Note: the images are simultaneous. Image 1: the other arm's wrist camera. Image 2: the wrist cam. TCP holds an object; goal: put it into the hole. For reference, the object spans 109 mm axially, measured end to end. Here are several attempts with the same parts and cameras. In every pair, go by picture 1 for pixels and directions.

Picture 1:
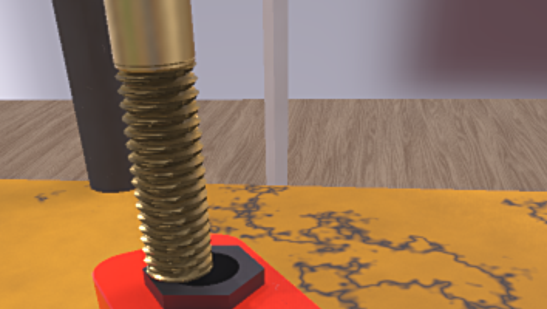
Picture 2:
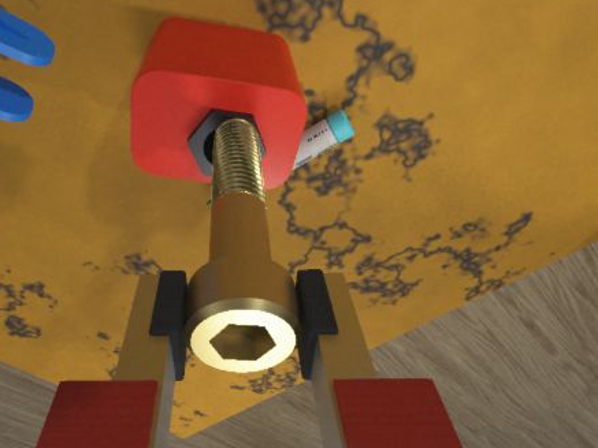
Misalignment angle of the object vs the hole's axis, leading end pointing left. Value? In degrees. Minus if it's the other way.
0
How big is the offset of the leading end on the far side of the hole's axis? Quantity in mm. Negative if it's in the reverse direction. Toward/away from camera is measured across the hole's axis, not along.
1.1
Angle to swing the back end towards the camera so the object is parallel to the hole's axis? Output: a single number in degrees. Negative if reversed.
0
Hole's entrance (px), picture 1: [202, 268]
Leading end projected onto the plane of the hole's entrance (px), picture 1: [180, 268]

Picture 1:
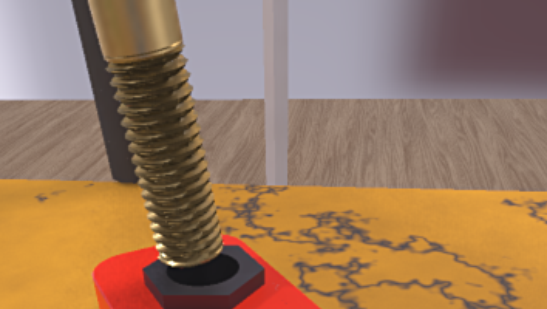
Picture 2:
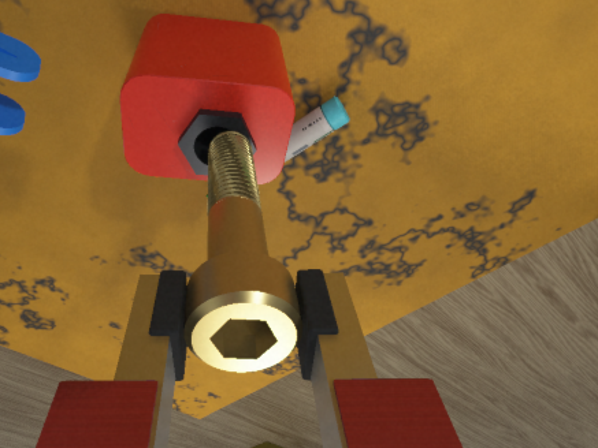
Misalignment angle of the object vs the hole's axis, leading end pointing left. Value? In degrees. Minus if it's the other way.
-7
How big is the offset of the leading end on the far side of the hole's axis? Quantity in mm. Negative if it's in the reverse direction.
5.1
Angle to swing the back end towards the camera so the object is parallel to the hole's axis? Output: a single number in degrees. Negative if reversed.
-1
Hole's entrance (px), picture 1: [202, 268]
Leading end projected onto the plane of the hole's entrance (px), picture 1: [192, 261]
